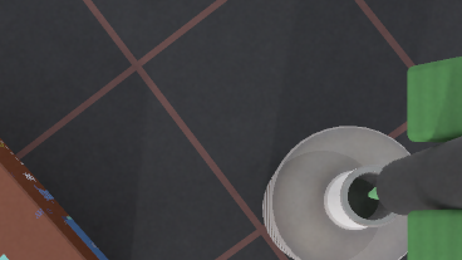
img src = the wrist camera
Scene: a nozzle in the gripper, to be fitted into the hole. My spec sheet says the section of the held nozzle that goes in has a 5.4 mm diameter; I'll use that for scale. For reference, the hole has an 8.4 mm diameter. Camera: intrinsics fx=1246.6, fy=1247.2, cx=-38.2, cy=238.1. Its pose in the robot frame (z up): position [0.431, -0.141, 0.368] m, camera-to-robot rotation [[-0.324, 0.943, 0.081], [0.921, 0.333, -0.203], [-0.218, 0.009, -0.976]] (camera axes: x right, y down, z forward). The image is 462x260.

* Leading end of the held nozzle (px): [371, 194]
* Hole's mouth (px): [372, 195]
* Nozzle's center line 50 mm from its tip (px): [430, 181]
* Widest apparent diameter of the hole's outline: 51 px
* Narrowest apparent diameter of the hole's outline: 48 px
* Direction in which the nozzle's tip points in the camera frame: [0.17, 0.00, 0.99]
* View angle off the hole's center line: 6 deg
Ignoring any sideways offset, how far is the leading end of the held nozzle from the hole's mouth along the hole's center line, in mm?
Unclear from nearly end-on: probably 0 to 12 mm. A look from the side would help.
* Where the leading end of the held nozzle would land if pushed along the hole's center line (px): [368, 195]
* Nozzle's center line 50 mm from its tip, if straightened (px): [410, 184]
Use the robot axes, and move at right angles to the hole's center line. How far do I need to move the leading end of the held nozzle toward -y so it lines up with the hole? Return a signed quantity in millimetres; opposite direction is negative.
-0.8
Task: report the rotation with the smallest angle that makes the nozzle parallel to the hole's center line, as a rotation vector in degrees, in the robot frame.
[2, 1, 0]
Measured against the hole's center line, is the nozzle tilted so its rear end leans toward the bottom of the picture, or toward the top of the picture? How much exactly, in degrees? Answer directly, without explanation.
0 deg
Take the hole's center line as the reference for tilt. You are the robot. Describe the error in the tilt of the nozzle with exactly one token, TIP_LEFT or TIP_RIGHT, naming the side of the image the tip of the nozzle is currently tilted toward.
TIP_LEFT
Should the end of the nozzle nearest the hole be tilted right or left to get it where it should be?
right
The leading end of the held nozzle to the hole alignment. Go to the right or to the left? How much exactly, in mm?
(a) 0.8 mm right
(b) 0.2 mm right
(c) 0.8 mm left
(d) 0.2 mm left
a
